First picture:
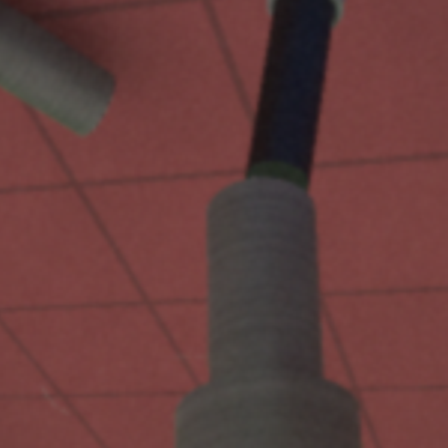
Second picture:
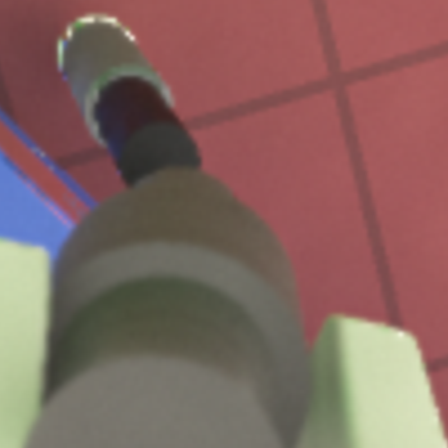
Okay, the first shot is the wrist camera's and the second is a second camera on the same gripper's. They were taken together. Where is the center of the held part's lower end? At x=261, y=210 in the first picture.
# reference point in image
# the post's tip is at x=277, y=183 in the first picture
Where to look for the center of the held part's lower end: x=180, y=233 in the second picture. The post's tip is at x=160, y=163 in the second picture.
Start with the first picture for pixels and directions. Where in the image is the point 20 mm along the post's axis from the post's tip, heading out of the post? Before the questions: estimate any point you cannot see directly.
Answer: x=252, y=337
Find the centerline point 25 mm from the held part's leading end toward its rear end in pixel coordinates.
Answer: x=267, y=425
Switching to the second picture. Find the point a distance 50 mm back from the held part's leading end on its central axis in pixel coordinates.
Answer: x=159, y=420
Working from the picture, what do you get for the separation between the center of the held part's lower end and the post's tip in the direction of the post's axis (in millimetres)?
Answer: 7 mm
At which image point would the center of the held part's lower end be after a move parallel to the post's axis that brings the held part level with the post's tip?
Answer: x=169, y=212
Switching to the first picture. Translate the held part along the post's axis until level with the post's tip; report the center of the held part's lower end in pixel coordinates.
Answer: x=270, y=154
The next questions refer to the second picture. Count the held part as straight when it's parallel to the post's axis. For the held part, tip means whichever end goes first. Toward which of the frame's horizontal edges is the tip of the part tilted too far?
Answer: Toward the bottom edge
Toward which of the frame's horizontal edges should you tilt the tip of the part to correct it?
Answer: Toward the top edge
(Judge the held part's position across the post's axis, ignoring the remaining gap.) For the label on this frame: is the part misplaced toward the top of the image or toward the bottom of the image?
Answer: Bottom
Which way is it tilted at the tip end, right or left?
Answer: right
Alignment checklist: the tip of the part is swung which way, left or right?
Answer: right
